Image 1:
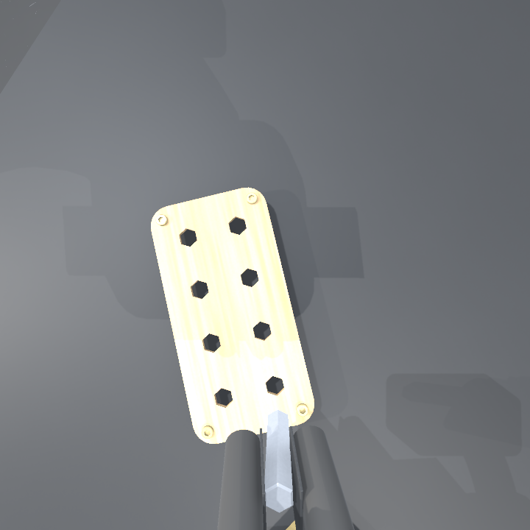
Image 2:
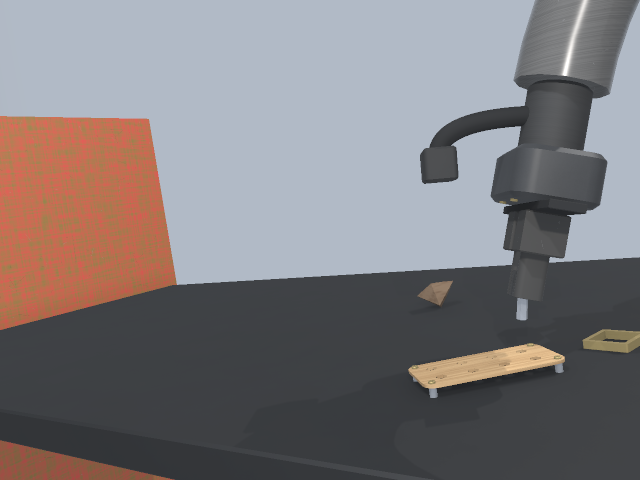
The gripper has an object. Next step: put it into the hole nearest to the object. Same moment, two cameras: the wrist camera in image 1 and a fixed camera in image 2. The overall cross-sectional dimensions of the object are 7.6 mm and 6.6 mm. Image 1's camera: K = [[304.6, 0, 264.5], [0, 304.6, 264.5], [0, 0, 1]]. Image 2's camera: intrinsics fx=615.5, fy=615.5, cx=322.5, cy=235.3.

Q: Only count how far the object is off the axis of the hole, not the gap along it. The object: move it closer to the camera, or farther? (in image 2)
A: Closer
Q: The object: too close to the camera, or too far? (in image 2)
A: Too far
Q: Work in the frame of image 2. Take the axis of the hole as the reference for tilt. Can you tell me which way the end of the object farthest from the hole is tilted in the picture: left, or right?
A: Right
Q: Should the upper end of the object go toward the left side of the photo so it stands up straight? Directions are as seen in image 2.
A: Yes
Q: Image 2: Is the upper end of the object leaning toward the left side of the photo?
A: No
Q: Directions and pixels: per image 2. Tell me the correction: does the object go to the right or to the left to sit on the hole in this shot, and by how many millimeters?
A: To the left, 3 millimeters
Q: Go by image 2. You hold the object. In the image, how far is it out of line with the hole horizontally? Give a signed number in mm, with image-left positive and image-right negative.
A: -3 mm
